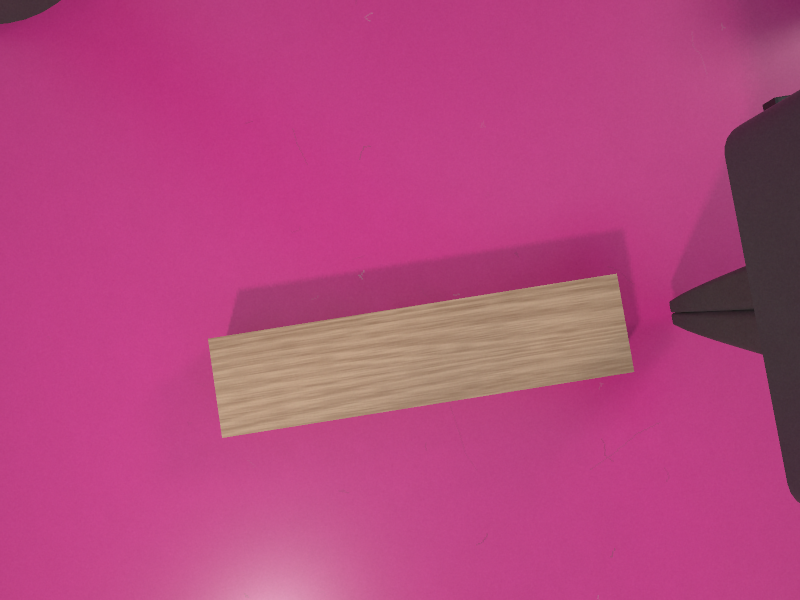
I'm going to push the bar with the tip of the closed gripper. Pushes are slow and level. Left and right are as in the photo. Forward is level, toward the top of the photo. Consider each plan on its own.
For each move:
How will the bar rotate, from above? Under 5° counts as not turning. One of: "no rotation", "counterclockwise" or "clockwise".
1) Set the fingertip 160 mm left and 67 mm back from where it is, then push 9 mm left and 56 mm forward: clockwise
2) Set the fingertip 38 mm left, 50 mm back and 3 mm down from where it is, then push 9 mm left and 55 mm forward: counterclockwise
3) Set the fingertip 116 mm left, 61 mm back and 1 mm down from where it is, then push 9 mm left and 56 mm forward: clockwise
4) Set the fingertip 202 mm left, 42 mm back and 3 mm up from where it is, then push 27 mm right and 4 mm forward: no rotation
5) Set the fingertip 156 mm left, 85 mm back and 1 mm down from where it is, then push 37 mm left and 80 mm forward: clockwise
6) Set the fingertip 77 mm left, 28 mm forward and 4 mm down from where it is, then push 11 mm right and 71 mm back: clockwise
